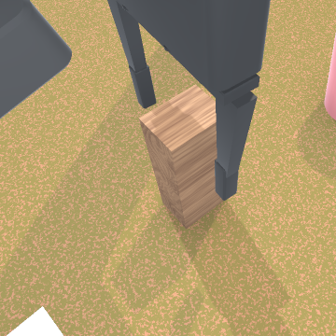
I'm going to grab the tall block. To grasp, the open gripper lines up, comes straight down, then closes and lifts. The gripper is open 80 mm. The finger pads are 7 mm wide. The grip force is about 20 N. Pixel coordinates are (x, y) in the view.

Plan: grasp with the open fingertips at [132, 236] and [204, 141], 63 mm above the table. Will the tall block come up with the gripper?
No.
